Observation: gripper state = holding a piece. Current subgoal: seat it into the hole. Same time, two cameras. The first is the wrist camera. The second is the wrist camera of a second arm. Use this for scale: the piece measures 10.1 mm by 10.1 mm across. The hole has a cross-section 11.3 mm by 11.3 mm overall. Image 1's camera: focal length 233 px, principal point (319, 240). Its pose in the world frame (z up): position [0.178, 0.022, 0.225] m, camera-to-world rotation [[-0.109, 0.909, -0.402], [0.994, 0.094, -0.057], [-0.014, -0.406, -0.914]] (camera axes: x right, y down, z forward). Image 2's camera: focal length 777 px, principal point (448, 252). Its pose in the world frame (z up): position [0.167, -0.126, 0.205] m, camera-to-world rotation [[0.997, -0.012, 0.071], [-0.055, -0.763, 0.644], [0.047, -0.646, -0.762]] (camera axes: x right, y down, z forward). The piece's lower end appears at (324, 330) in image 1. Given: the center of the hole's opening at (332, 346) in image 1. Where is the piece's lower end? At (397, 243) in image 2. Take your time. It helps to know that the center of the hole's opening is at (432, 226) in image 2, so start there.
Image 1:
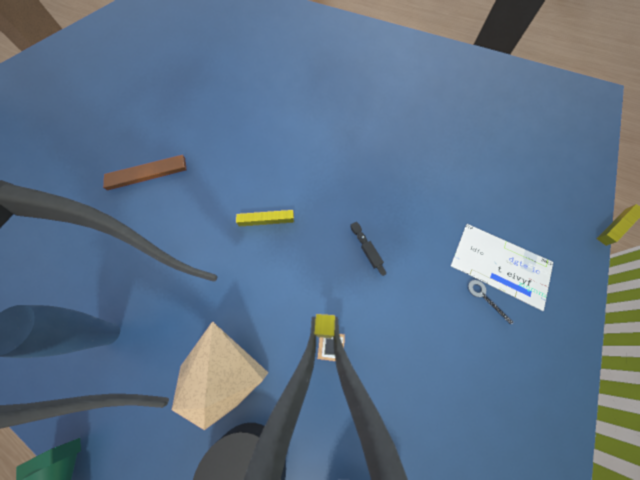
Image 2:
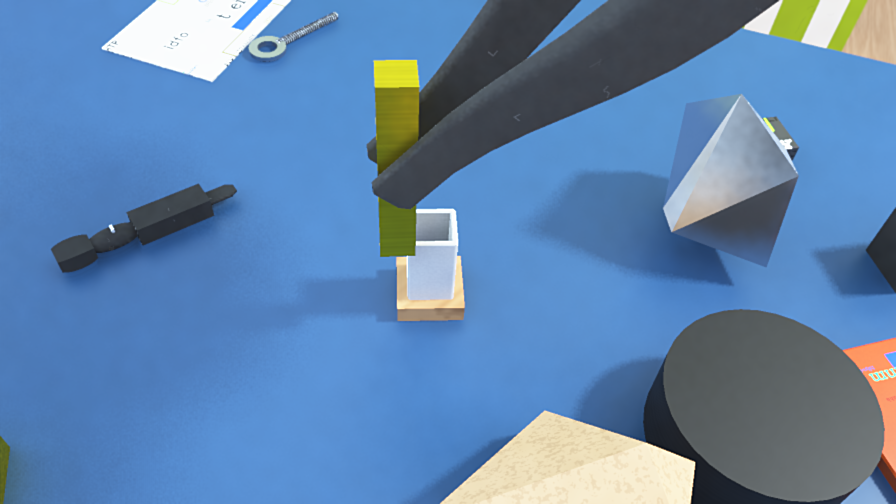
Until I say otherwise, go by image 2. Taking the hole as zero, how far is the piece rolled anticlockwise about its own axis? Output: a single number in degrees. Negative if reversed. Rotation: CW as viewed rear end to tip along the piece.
2

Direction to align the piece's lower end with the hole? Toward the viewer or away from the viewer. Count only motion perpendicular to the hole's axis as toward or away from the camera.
Away

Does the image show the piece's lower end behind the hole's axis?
No

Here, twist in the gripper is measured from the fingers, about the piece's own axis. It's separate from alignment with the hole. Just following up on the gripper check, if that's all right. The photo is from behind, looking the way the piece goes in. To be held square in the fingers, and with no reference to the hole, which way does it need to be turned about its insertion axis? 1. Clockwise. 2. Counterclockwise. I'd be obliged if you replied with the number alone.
2
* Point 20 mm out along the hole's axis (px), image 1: (333, 347)
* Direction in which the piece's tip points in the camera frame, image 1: [0.02, 0.41, 0.91]
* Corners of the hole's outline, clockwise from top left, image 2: (412, 212), (450, 212), (452, 240), (413, 240)
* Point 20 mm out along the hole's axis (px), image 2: (434, 177)
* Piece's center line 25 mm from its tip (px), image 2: (396, 182)
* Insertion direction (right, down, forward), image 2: [-0.05, 0.65, 0.76]
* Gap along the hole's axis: 0 mm
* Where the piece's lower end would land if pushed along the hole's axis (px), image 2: (397, 243)
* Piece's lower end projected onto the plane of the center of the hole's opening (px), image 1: (324, 330)
